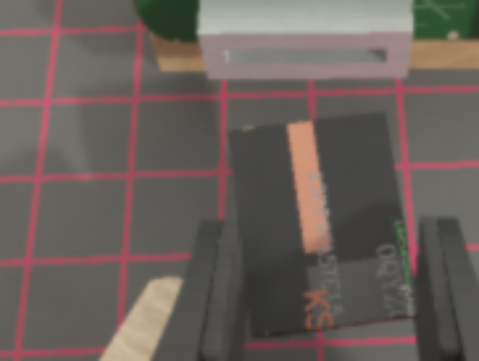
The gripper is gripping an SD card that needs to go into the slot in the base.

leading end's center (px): [306, 123]
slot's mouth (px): [306, 56]
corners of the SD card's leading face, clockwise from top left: [227, 129], [385, 109], [384, 116], [228, 136]
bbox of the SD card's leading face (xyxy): [227, 109, 385, 136]
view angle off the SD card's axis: 63°
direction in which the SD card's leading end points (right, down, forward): [-0.14, -0.96, 0.23]
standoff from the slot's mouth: 0.0125 m
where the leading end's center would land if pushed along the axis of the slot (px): [306, 56]

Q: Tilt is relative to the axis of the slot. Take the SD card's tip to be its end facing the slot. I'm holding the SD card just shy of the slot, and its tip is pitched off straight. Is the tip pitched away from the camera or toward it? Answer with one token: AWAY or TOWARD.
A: TOWARD

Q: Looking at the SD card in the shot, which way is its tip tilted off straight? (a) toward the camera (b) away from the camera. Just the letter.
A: a

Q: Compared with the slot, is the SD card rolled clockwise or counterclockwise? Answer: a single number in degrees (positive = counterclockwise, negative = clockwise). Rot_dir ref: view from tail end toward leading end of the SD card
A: 0

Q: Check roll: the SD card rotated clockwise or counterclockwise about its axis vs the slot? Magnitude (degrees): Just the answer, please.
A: 0°

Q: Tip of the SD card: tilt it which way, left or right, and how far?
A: 8° to the right

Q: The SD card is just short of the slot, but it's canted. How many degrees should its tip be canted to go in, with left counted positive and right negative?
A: -8°
